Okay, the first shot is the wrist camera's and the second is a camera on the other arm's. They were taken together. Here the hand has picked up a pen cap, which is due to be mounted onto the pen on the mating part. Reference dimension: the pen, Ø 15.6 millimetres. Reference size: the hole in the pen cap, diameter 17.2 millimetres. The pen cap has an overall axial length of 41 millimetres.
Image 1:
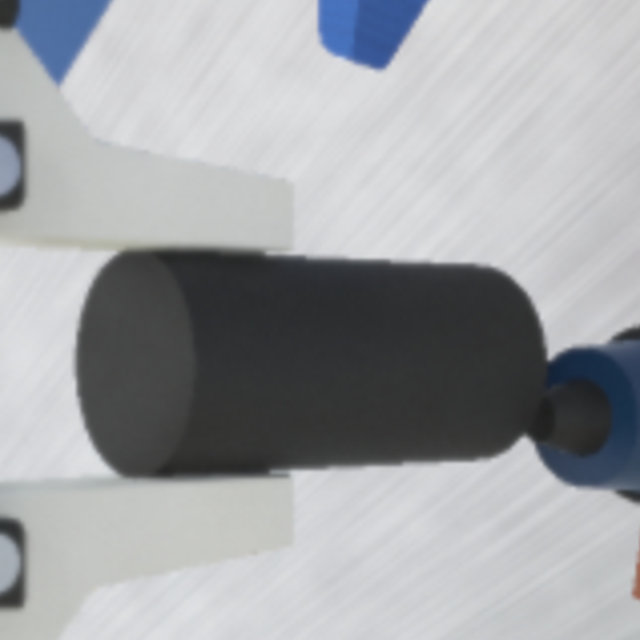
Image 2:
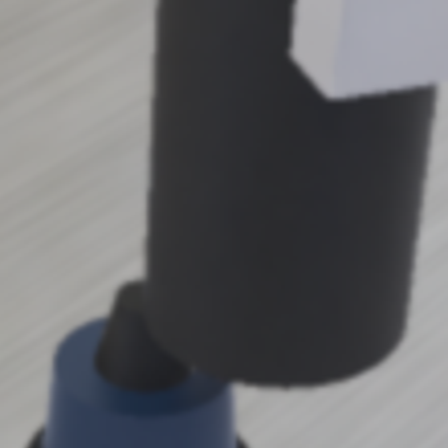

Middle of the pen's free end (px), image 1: (537, 418)
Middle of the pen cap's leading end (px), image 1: (476, 362)
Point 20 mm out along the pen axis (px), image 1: (380, 423)
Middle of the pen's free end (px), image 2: (146, 295)
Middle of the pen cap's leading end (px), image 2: (274, 314)
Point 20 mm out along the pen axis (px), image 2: (157, 55)
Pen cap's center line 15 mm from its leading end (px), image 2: (289, 137)
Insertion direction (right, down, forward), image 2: [-0.02, 0.77, 0.63]
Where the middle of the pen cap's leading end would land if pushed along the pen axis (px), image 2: (274, 316)
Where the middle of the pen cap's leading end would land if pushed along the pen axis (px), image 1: (477, 362)

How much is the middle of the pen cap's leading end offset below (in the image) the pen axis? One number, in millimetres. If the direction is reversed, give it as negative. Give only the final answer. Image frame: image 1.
-6

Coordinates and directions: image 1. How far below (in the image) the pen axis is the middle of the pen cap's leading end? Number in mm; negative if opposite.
-6

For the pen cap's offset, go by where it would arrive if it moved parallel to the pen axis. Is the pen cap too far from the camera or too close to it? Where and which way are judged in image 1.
Too far from the camera, by 8 mm.

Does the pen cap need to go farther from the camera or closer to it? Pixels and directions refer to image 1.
Closer to the camera, by 8 mm.

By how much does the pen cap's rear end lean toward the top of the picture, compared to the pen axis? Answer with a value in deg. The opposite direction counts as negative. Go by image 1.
0.0

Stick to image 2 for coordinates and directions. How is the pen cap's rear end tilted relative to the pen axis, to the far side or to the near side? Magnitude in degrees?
0.0 degrees

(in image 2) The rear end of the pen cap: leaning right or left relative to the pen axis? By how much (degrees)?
0.0 degrees
